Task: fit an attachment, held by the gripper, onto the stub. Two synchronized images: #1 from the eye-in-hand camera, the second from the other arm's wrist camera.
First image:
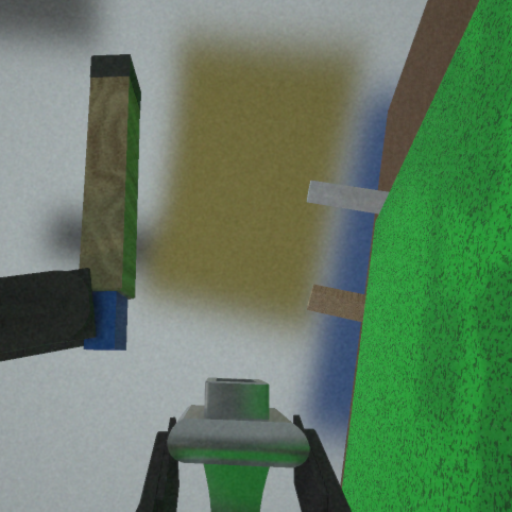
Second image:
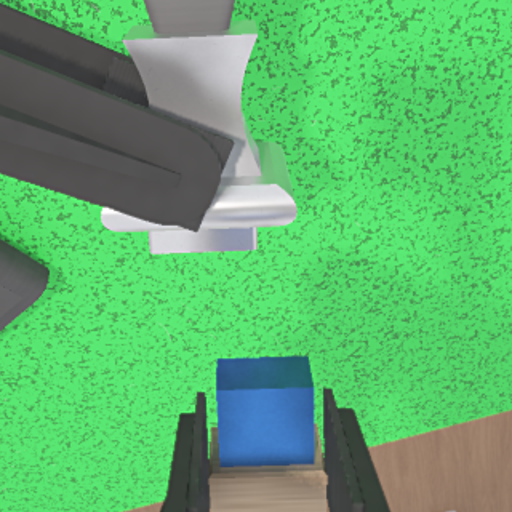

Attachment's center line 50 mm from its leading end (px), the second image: (191, 30)
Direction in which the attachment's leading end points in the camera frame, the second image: [0.05, 0.93, 0.37]
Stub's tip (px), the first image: (106, 349)
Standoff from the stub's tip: 9.2 mm
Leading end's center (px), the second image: (204, 235)
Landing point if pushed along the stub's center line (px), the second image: (206, 269)
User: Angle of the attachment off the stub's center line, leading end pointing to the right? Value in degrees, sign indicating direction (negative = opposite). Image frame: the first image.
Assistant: 2.5
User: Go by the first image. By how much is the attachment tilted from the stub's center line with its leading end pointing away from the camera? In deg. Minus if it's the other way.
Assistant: -0.2
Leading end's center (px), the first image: (235, 380)
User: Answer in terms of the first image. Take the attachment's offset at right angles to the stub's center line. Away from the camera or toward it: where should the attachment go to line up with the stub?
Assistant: Away from it
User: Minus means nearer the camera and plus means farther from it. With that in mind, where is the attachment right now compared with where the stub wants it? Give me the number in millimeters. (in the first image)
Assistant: -16.6 mm
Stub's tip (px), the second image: (263, 372)
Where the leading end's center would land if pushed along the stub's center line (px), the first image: (234, 347)
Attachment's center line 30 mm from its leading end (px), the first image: (234, 495)
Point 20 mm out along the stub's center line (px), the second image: (261, 279)
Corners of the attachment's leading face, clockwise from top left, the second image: (156, 221), (255, 218), (258, 251), (149, 255)
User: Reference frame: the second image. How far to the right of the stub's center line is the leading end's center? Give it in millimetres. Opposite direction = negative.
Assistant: -11.3
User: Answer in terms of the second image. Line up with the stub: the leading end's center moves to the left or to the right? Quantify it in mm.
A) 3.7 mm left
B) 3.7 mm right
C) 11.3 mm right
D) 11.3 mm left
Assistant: C
